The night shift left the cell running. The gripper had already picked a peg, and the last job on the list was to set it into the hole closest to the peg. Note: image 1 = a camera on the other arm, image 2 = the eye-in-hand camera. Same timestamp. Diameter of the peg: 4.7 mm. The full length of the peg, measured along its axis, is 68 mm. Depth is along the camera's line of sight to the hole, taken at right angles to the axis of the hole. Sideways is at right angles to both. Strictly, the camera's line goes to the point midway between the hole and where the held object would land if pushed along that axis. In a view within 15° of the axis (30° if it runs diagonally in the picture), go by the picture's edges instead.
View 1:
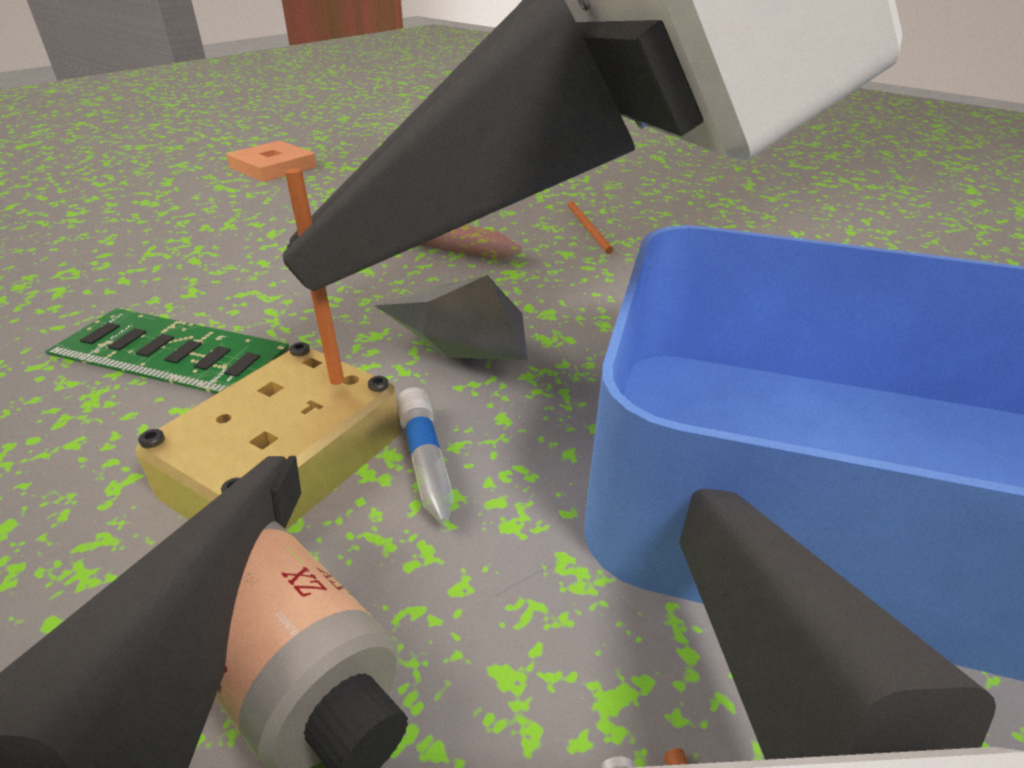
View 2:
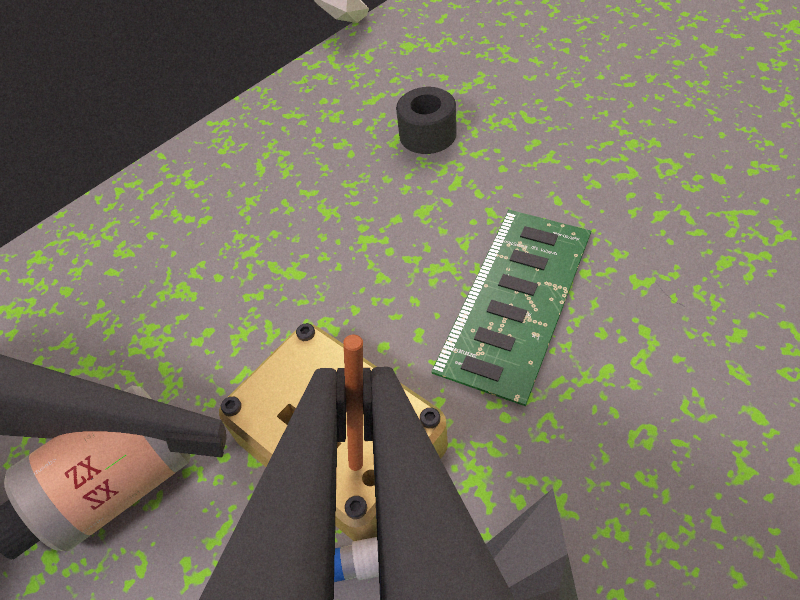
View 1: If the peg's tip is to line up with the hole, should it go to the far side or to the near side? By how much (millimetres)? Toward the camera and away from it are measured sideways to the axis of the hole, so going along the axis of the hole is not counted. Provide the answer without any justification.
far side, 3.7 mm

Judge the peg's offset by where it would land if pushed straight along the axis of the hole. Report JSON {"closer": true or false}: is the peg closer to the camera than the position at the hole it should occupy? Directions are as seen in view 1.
{"closer": true}

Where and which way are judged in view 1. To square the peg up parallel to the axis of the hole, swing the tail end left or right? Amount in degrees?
right, 1°

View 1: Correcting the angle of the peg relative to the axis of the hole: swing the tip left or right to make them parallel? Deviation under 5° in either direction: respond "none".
none

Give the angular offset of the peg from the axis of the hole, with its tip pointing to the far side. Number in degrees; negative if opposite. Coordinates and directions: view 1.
-8

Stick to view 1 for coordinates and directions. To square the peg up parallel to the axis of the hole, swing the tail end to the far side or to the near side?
near side

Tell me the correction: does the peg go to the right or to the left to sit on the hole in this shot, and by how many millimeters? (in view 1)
To the right, 4.3 millimeters

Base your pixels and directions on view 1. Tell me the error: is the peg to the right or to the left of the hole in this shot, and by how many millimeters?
To the left, 4.3 millimeters
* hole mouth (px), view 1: [350, 380]
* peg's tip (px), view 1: [337, 382]
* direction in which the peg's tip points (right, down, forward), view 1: [0.04, 0.87, 0.49]
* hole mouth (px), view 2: [370, 477]
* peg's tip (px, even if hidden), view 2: [355, 464]
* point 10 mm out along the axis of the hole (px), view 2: [366, 465]
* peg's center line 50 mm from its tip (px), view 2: [354, 381]
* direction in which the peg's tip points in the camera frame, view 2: [-0.04, 0.62, 0.78]
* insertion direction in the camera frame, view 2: [0.09, 0.58, 0.81]
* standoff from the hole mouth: 2.7 mm
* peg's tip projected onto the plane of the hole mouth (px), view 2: [356, 467]
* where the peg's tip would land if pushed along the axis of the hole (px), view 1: [338, 388]
